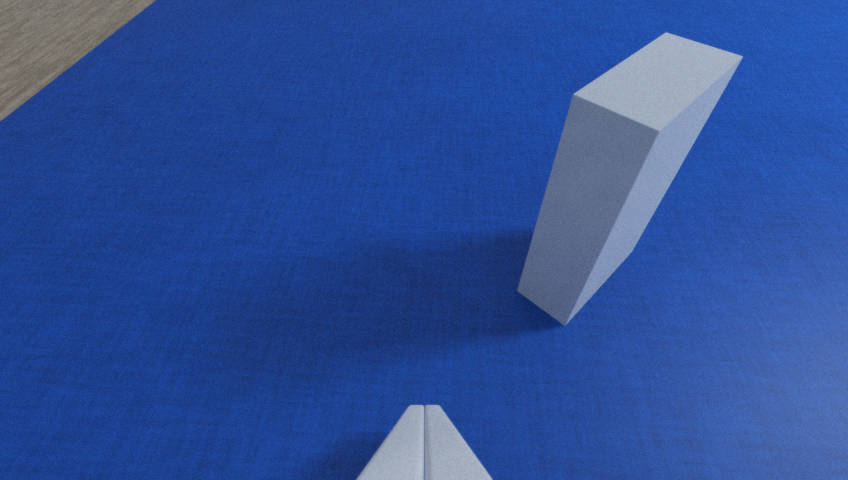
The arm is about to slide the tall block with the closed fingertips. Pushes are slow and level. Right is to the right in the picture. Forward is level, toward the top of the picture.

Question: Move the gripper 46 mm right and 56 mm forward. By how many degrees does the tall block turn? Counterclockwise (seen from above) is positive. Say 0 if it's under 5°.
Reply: -6
